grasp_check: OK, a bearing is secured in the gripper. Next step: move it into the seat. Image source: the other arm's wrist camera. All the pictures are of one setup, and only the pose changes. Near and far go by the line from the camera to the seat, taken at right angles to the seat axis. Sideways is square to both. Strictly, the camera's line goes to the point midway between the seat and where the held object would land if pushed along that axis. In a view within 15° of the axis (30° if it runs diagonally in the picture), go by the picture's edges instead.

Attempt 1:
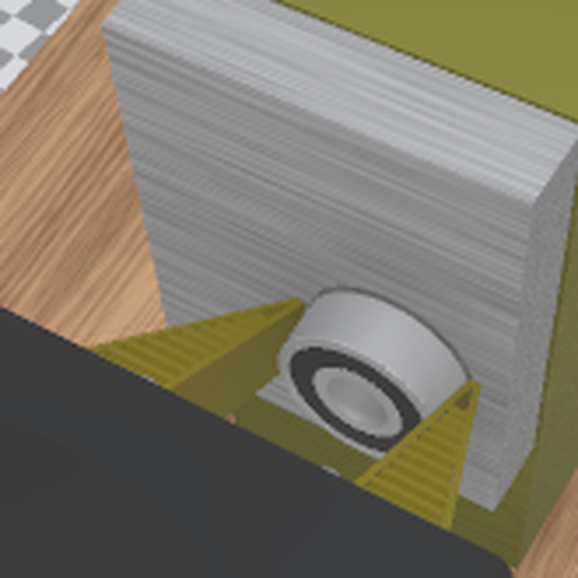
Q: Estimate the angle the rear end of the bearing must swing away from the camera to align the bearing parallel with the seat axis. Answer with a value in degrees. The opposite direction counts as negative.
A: 0
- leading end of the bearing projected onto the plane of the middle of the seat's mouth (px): [389, 355]

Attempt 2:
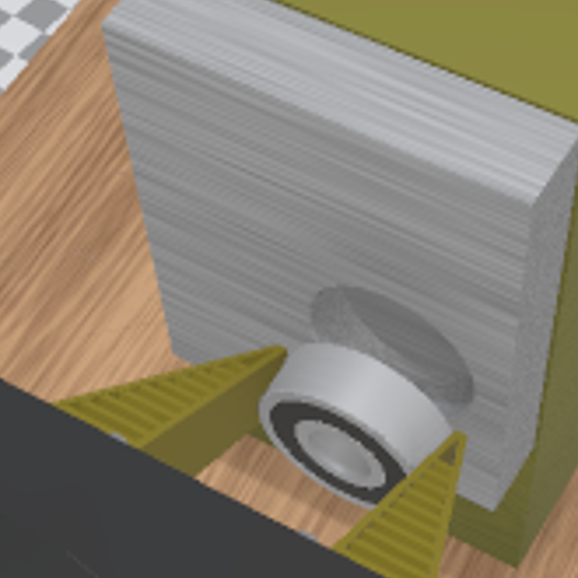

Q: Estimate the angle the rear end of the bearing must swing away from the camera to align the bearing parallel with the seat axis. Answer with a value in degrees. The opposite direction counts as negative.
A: -2
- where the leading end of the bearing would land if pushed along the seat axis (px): [406, 355]

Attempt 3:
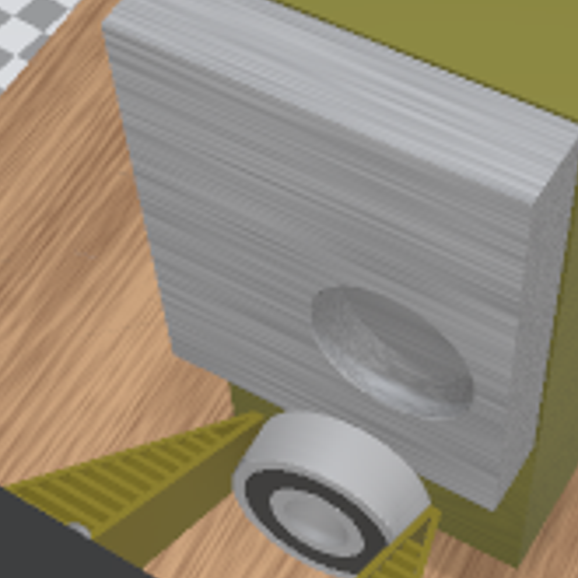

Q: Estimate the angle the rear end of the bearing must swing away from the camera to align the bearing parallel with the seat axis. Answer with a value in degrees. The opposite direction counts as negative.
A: 4
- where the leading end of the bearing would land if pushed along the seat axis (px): [410, 378]

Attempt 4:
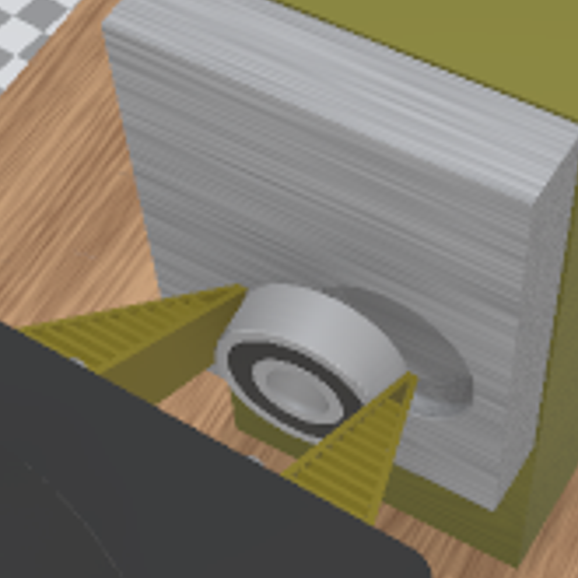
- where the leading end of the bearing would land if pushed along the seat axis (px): [337, 328]

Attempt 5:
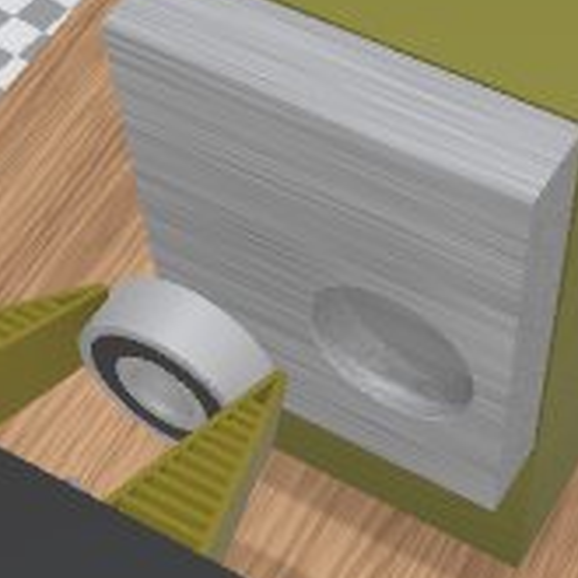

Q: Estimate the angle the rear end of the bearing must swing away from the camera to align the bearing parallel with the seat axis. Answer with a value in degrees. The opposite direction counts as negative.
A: 0
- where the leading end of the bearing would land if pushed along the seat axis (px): [271, 251]

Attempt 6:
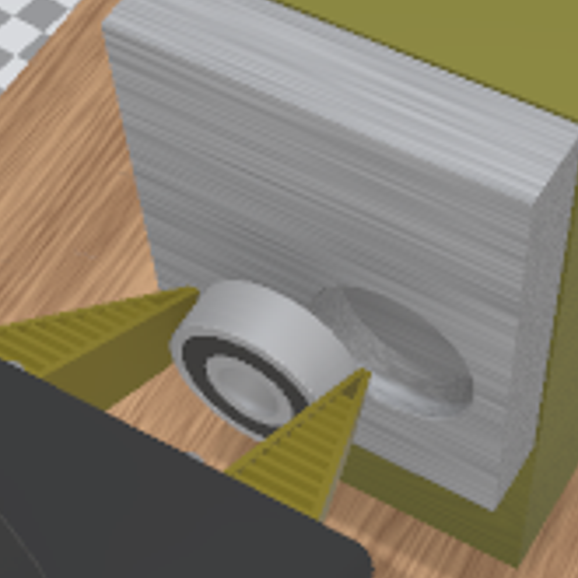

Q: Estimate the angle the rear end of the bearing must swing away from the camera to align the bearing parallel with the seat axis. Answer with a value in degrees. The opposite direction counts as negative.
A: 0
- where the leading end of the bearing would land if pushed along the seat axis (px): [310, 307]

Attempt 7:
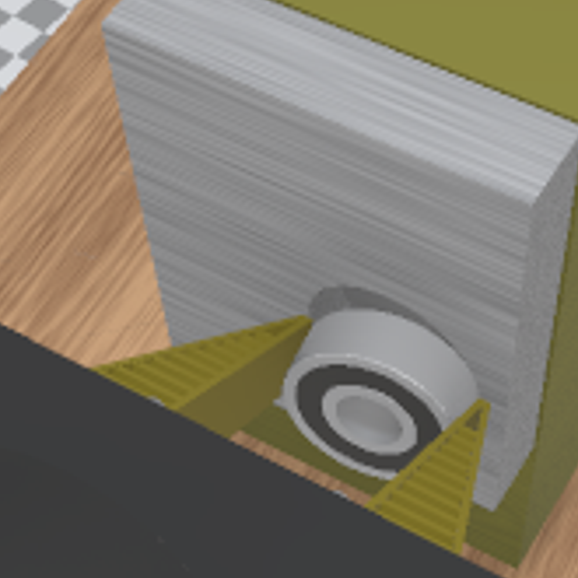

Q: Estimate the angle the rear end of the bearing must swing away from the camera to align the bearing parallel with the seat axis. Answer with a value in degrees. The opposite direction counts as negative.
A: 8
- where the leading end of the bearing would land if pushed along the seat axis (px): [399, 363]

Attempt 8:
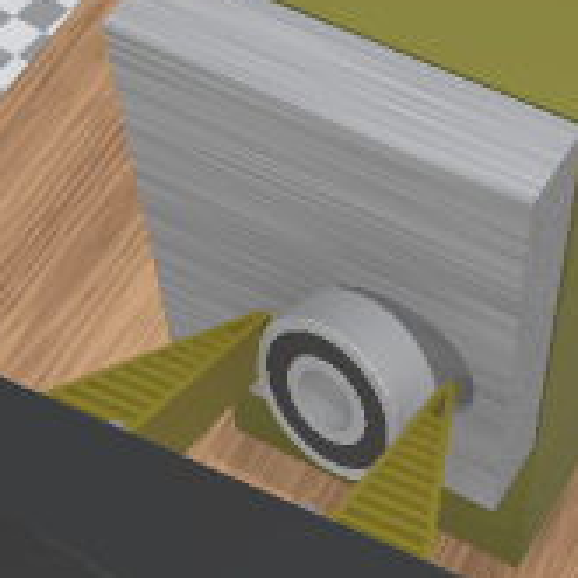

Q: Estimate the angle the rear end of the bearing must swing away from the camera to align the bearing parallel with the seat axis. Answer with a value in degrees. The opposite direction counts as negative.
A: 9
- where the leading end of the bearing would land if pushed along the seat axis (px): [379, 350]
